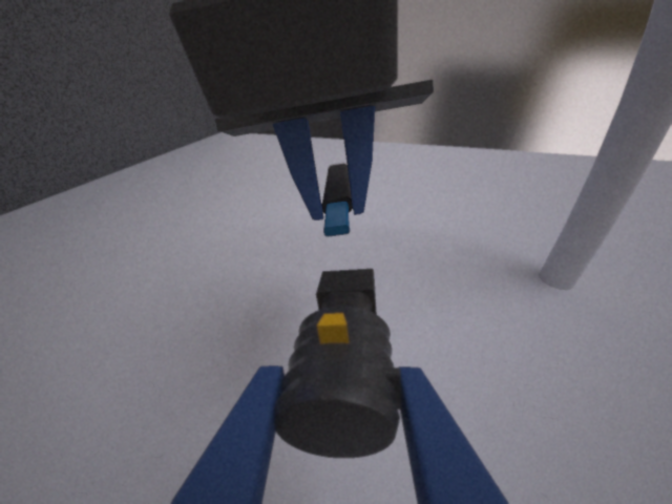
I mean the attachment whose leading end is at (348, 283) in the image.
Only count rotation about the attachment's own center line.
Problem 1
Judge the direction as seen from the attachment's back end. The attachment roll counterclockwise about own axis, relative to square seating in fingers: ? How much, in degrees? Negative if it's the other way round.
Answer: +7
